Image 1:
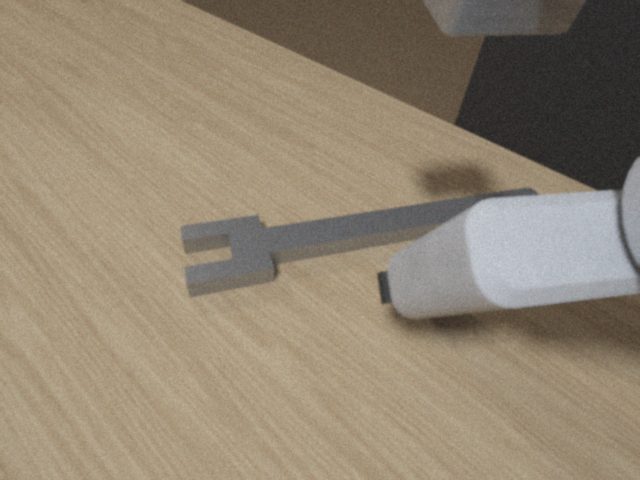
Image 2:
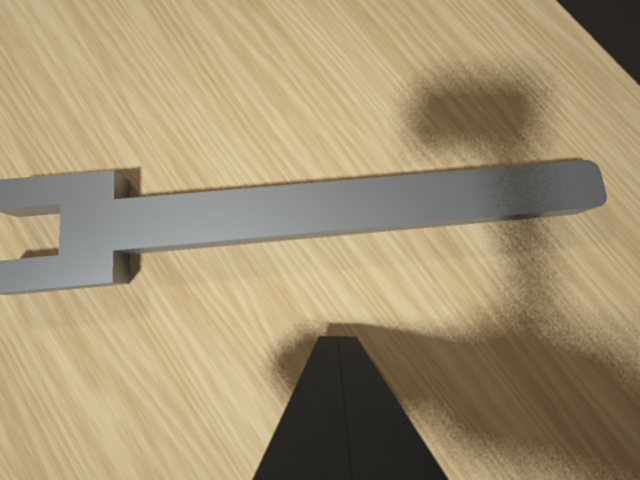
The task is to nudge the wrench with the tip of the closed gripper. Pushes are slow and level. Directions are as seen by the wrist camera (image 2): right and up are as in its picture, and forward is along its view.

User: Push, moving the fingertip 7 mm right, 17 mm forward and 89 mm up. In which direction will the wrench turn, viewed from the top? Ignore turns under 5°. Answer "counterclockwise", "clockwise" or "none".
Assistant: counterclockwise

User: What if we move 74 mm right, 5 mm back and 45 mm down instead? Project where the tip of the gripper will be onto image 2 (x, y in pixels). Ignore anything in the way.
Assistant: (530, 469)
